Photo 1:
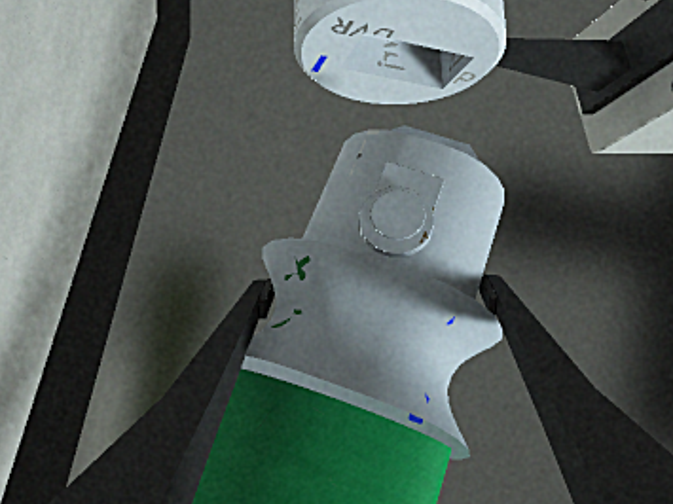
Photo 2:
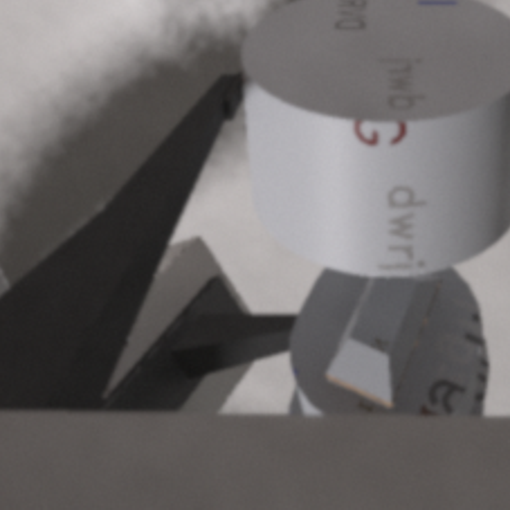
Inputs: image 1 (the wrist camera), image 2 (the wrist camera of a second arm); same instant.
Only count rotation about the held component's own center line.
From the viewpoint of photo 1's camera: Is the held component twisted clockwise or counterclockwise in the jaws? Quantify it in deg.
1 degree clockwise

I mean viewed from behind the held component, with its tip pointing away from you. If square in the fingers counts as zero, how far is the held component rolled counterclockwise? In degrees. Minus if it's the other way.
-1
